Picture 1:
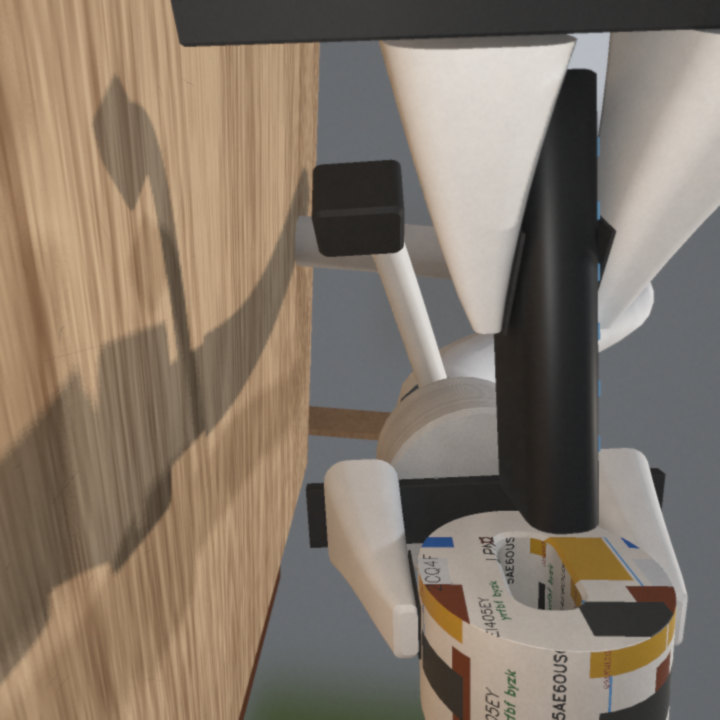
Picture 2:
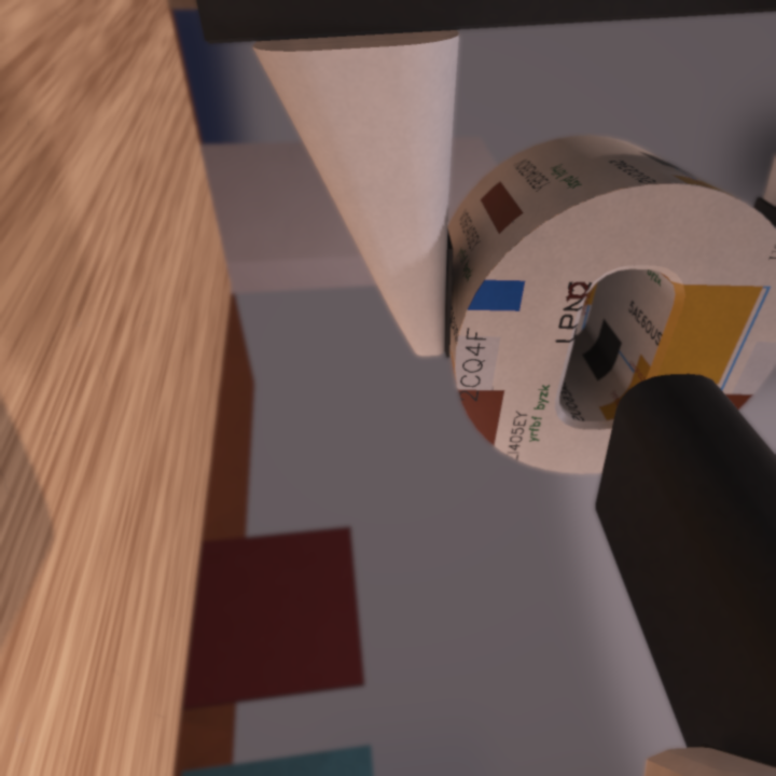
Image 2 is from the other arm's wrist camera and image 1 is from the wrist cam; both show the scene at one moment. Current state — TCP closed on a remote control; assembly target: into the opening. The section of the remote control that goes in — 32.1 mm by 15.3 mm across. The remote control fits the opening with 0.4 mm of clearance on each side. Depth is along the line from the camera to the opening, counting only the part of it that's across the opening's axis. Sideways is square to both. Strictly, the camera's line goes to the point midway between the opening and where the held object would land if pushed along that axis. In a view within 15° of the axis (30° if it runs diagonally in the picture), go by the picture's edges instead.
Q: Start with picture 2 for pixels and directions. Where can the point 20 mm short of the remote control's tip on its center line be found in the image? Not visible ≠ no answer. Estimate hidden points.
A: [709, 558]
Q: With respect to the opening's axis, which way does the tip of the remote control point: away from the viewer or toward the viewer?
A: away
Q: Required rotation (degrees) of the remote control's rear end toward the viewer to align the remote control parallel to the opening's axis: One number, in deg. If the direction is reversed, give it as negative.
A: -2
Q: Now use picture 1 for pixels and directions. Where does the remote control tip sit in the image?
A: [544, 501]
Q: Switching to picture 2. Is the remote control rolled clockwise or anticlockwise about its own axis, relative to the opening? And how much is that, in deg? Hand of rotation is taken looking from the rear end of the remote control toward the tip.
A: 5° anticlockwise
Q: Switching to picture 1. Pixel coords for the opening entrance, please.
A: [534, 565]
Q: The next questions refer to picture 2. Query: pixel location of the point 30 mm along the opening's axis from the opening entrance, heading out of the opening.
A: [692, 466]
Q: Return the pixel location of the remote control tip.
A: [652, 456]
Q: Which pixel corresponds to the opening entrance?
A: [615, 355]
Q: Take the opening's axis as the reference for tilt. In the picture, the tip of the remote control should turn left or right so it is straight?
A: left
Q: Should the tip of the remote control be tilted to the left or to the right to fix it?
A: The tip should be tilted to the left.
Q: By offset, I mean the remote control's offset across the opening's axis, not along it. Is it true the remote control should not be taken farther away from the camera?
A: Yes
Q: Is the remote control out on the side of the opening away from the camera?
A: Yes
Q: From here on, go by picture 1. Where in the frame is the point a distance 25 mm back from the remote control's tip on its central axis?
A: [541, 398]
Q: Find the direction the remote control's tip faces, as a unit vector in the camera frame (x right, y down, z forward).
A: [0.08, 0.98, 0.16]
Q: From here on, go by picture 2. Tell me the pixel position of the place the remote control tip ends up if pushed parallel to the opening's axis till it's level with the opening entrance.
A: [607, 383]
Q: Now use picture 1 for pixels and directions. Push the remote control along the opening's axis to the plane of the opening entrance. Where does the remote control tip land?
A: [542, 580]
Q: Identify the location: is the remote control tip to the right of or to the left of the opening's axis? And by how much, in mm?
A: 1.9 mm right
